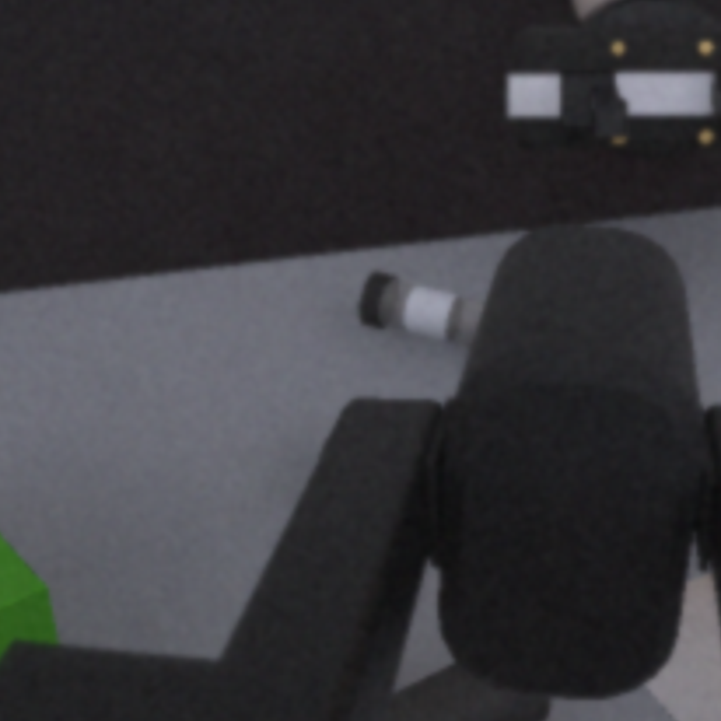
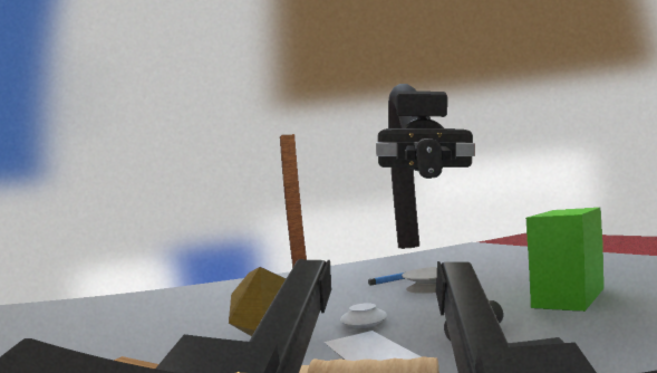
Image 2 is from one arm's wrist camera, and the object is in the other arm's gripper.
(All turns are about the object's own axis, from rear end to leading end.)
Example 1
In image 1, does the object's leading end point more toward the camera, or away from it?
Away
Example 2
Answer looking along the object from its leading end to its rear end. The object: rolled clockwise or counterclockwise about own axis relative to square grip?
Counterclockwise
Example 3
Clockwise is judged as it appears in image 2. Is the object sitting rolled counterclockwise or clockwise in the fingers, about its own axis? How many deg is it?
Counterclockwise, 5°
